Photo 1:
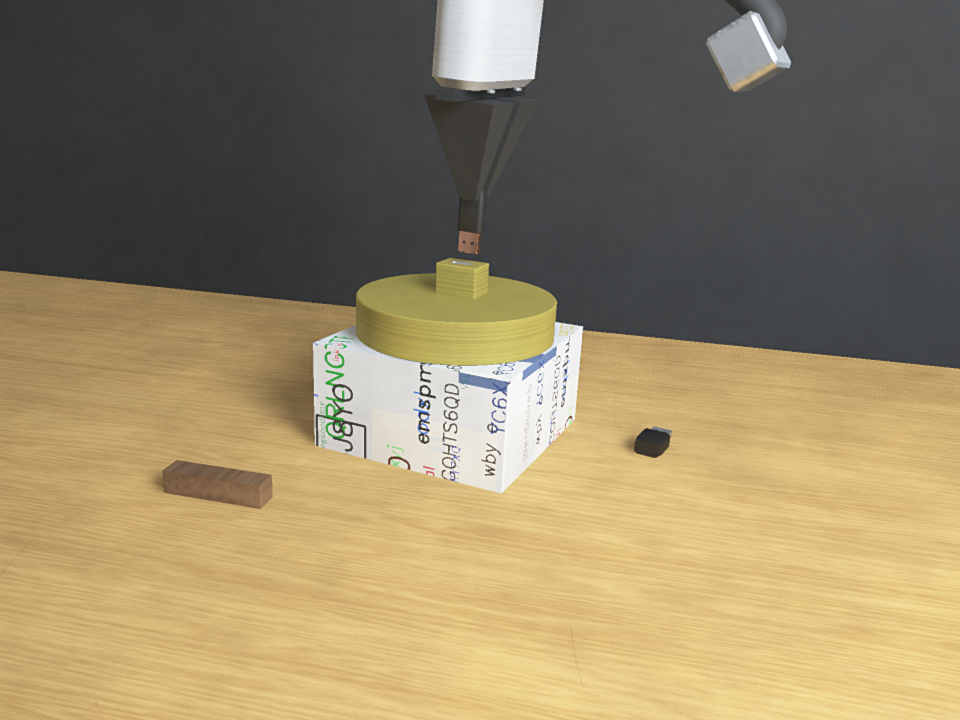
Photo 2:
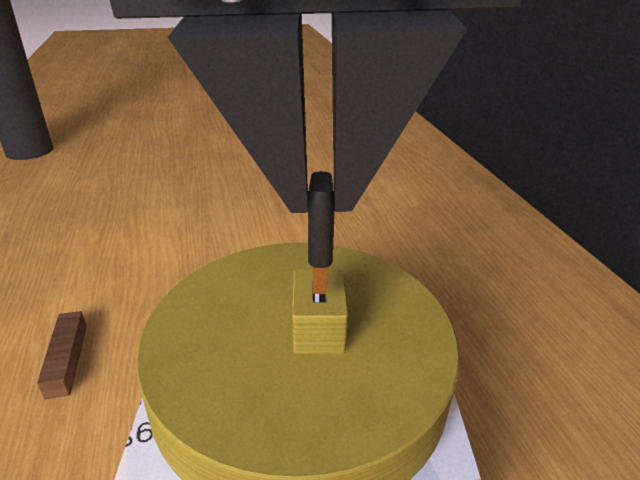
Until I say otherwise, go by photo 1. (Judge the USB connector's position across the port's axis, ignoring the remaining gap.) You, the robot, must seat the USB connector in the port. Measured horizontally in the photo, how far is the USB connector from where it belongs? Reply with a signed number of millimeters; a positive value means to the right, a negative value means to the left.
+3.4 mm
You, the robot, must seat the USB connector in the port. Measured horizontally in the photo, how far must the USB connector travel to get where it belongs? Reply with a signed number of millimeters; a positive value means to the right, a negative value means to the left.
-3.4 mm
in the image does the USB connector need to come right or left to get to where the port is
left
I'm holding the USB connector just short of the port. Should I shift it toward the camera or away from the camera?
I should shift it away from the camera.
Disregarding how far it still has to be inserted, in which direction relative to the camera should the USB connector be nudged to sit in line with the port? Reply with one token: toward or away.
away
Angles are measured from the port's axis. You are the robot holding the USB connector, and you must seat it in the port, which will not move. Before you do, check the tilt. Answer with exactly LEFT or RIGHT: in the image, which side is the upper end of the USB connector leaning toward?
RIGHT
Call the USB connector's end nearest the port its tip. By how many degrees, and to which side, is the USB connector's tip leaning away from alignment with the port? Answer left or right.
2 degrees, left
